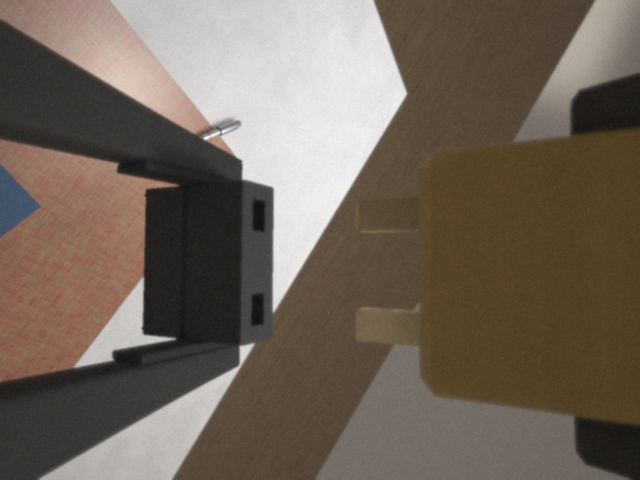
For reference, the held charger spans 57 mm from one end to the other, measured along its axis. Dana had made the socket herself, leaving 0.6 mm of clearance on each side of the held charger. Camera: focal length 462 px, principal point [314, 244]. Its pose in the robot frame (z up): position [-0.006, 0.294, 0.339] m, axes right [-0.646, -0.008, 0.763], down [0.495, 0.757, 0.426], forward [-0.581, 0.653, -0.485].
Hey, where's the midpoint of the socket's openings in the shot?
[258, 262]
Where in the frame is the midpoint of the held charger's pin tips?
[359, 269]
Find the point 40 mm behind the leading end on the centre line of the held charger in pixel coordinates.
[583, 273]
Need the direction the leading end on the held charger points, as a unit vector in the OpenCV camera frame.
[-0.89, 0.01, 0.46]
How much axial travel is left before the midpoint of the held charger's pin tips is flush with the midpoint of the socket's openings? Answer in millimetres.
25.8 mm
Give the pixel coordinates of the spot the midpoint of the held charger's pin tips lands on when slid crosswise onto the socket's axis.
[361, 263]
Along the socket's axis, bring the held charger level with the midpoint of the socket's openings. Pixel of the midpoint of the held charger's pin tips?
[255, 268]
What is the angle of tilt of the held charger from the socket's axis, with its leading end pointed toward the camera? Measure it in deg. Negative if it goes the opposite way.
0.0
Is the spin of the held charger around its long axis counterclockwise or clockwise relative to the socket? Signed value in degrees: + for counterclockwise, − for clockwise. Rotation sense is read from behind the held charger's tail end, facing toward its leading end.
0.0
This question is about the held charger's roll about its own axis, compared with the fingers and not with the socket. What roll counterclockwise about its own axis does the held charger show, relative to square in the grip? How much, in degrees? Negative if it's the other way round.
0.0
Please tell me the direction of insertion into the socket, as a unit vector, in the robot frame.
[0.31, 0.32, -0.90]
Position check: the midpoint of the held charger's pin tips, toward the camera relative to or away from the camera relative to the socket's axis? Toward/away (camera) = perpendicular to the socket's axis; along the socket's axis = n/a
toward
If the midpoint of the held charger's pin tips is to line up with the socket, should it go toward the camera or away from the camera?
away
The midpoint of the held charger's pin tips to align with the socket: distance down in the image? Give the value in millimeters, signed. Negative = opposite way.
-1.4
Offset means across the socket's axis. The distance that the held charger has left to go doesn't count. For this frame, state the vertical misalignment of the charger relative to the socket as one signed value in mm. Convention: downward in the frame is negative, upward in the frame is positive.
-1.4 mm
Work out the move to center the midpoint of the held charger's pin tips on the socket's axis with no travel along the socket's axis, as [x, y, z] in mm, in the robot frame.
[-1.6, -0.4, -0.7]
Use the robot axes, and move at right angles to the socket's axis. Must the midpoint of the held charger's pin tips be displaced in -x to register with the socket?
yes
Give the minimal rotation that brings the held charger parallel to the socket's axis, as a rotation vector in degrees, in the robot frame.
[0, 0, 0]
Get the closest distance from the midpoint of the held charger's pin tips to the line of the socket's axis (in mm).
1.7 mm
